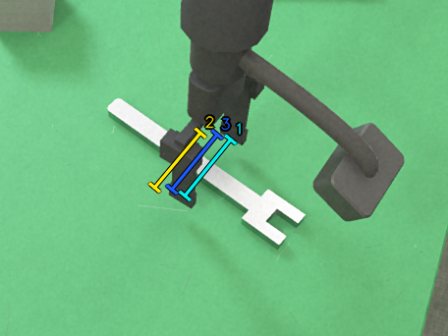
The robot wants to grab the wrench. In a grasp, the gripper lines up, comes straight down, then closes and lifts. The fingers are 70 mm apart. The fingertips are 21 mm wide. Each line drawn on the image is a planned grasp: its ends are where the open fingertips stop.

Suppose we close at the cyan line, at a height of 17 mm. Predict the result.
The fingers miss it, and close on air.
